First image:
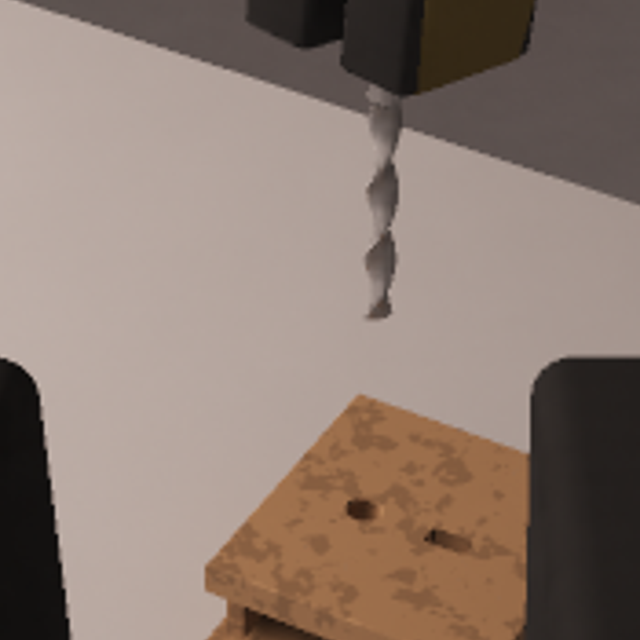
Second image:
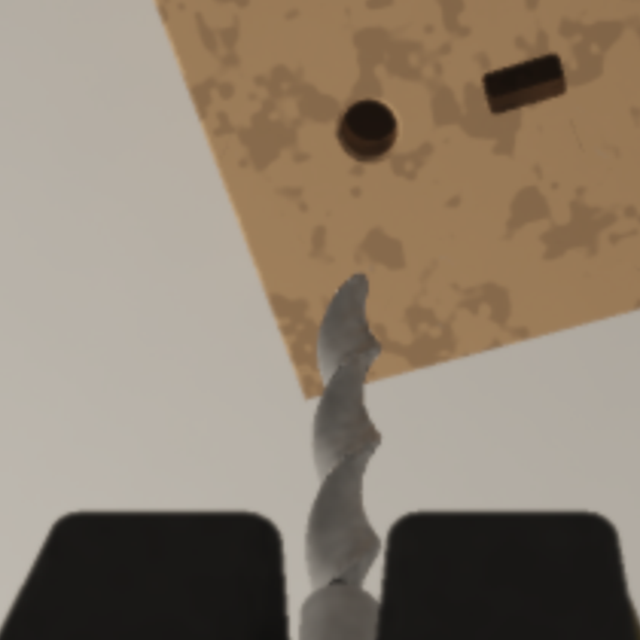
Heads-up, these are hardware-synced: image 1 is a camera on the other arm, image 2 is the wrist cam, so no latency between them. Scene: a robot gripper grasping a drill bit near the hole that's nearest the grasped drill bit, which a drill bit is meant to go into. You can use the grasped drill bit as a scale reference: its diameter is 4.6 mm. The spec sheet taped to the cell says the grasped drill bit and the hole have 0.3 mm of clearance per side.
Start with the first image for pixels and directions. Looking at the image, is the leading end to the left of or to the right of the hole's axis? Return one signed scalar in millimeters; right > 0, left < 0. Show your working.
Leading end at (378, 315), hole at (364, 509)
Gap along the axis ≈ 37.1 mm
Pushed straight in, it lands at (359, 512)
Its miss has a component of 4.5 px left
Scale that way ≈ 6.36 px/mm
Offset = 4.5 / 6.36 = 0.7 mm
So: -0.7

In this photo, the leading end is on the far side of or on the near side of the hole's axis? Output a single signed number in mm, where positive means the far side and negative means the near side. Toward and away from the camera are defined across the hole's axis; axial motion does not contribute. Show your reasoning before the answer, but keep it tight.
The first image: leading end at (378, 315), hole at (364, 509)
The second image: leading end at (351, 299), hole at (369, 130)
Let g be the gap along the axis, d the offset away from the first image's camera, and s the offset to the right in the first image
s ≈ -0.7 mm
In the first image it looks 28.1 mm out along the axis: 0.77 g + 0.63 d = 28.1
In the second image it looks 11.7 mm out along the axis: 0.29 g - 0.64 d - 0.71 s = 11.7
Solving: g = 37.1 mm, d = -0.7 mm
So: -0.7

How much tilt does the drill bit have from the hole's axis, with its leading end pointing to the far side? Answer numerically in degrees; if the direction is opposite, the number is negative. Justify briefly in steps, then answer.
Leading end at (378, 315)
30 mm back along its center line: (384, 138)
If it were straight, that would be at (395, 127)
The difference has a component of 10.4 px to the near side
At about 3.64 px/mm, that's 10.4 / 3.64 = 2.9 mm
Its back end leans asin(2.9 / 30) = 6° that way, so its leading end points to the far side
So: 6

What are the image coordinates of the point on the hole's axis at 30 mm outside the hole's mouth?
(379, 352)

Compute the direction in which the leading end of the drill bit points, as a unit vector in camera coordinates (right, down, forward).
[-0.06, 0.68, 0.73]

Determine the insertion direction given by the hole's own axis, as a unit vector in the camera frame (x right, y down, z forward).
[-0.10, 0.75, 0.66]

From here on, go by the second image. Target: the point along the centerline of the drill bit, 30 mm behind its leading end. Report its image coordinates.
(343, 546)

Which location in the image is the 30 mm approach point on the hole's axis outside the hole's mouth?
(355, 249)

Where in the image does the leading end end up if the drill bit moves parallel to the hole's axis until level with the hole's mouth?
(369, 142)

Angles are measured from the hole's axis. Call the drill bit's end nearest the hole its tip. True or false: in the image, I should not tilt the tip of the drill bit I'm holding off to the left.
True
